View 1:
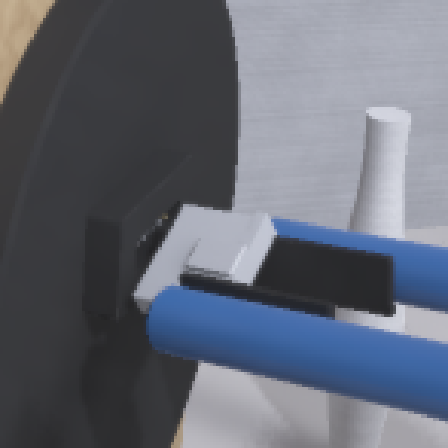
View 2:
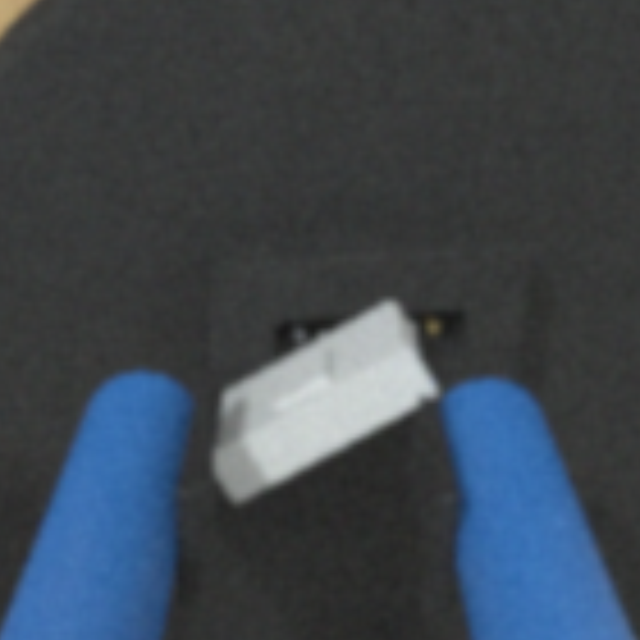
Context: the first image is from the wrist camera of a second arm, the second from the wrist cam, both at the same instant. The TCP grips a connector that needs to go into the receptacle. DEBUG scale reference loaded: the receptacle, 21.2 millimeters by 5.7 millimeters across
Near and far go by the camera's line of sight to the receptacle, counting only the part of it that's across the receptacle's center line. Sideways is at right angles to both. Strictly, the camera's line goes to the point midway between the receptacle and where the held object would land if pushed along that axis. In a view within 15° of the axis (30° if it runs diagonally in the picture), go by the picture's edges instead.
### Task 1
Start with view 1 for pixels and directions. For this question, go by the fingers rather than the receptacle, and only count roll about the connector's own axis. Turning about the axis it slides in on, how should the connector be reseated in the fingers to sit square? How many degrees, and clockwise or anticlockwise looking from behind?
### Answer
32 degrees clockwise
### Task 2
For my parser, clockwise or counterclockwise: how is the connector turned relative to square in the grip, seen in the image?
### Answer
counterclockwise
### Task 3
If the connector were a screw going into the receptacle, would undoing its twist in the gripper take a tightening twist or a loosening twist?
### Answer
It would take a tightening twist of 32 degrees.
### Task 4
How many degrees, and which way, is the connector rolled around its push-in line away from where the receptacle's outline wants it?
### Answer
32° counterclockwise.
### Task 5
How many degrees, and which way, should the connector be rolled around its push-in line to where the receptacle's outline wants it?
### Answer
32° clockwise.
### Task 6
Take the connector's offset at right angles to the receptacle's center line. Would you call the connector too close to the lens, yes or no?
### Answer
Yes
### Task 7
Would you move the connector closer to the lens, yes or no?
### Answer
No
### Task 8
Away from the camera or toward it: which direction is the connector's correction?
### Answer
Away from the camera.
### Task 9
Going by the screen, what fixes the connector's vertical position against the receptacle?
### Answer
Bring it higher
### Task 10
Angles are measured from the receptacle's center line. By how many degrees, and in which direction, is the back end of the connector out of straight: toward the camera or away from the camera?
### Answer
15°, toward the camera
